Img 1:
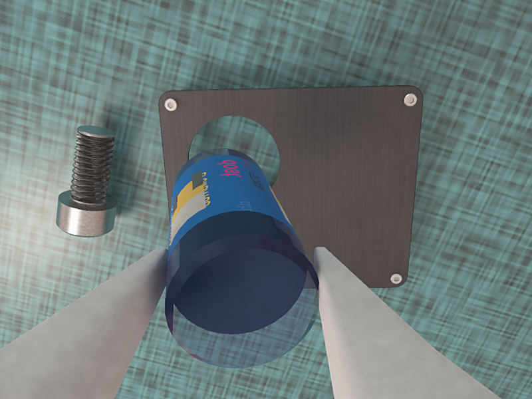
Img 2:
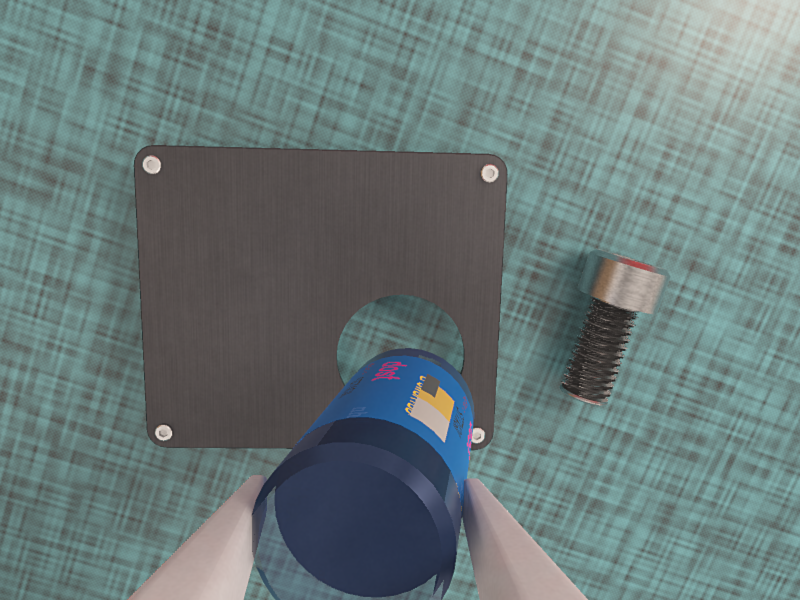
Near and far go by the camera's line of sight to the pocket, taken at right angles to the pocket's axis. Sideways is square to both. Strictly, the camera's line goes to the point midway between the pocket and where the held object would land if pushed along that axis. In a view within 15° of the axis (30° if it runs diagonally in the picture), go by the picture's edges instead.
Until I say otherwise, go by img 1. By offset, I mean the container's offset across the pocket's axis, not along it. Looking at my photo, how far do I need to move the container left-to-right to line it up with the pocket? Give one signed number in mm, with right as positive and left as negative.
+1 mm
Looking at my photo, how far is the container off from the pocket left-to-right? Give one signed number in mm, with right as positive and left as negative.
-1 mm
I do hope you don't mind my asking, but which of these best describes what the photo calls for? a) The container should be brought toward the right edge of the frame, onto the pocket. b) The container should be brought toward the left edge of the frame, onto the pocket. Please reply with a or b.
a
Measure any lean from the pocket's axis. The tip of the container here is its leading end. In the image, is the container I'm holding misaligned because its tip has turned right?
No
